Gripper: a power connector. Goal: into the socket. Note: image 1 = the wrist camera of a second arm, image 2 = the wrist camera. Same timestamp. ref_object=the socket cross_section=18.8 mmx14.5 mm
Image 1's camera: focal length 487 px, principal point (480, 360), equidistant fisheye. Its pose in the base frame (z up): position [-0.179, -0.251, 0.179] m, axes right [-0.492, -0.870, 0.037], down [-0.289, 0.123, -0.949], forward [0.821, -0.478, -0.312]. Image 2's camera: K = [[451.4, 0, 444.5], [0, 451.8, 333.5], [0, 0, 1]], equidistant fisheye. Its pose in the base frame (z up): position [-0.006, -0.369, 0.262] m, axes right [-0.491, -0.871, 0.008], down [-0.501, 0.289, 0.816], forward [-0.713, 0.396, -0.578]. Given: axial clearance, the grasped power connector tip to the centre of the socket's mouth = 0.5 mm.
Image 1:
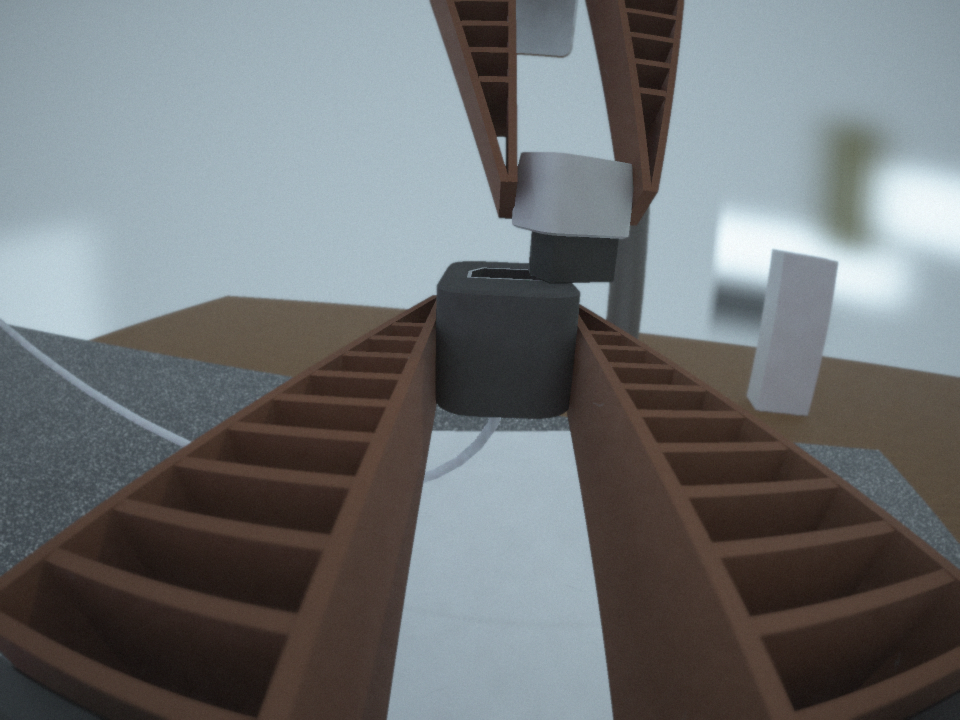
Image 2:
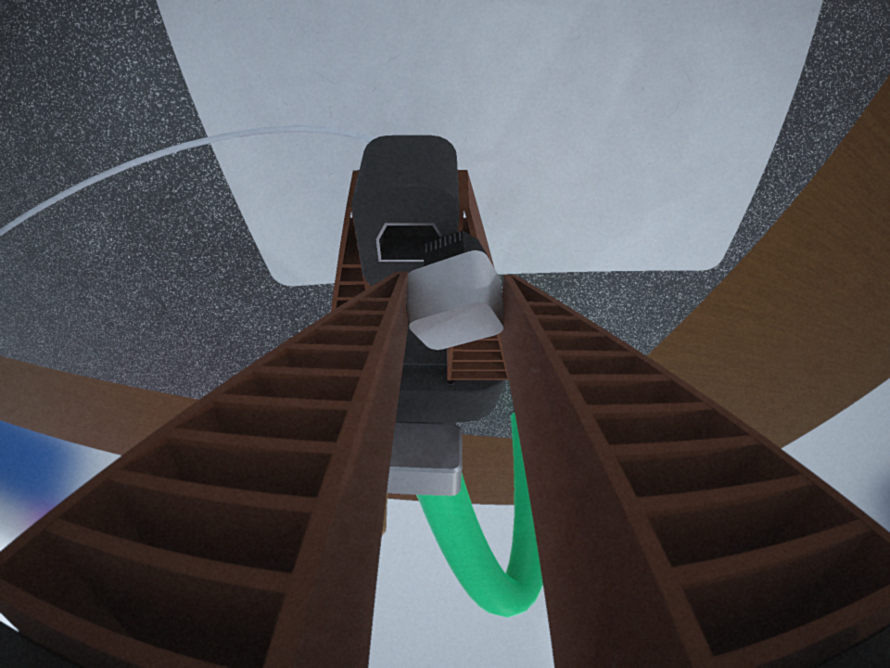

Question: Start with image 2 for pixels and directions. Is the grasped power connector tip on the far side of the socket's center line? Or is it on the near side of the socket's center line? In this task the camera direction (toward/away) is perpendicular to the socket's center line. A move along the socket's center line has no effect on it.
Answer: far side
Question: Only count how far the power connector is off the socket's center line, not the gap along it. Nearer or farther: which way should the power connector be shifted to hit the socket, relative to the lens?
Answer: Nearer
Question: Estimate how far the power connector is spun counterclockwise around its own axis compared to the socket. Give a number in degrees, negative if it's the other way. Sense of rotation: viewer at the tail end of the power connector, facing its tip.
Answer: 26.7
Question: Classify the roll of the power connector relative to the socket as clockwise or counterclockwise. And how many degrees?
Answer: counterclockwise, 26.7°
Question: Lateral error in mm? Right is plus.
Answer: 12.7 mm
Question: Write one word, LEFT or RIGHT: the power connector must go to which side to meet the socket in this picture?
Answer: LEFT
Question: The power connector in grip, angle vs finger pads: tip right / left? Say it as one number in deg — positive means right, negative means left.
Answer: -2.5
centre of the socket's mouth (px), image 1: (511, 273)
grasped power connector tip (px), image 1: (565, 276)
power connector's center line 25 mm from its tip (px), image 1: (575, 170)
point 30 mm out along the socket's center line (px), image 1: (517, 148)
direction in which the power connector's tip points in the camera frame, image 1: [-0.06, 0.93, 0.36]
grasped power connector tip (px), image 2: (452, 250)
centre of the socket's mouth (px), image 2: (410, 243)
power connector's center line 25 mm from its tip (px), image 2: (456, 318)
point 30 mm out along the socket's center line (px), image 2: (405, 324)
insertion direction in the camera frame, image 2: [-0.01, -0.83, 0.56]
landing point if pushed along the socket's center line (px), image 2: (452, 249)
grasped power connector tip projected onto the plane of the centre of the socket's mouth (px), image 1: (565, 278)
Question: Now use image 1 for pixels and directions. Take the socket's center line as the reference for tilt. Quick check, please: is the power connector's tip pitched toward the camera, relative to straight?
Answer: No
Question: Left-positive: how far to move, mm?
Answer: 12.9 mm
